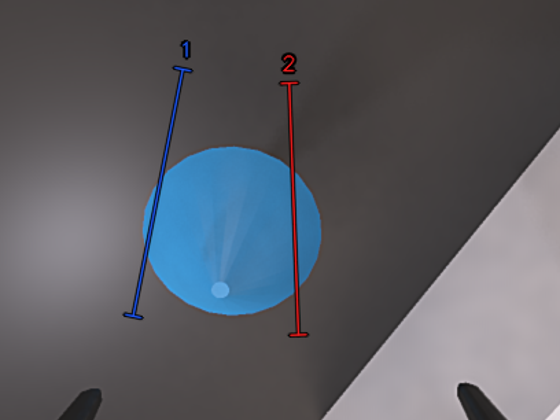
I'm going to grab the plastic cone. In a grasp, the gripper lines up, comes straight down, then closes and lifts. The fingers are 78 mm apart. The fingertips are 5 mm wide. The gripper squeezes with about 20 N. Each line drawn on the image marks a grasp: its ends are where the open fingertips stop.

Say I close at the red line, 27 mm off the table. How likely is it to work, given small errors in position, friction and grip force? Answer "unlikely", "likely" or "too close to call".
unlikely
